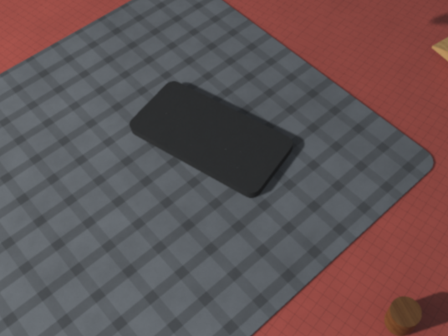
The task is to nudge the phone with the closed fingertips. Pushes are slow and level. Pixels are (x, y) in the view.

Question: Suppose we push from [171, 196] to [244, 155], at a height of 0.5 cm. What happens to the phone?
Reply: It slides, and turns counterclockwise by about 25° (seen from above).
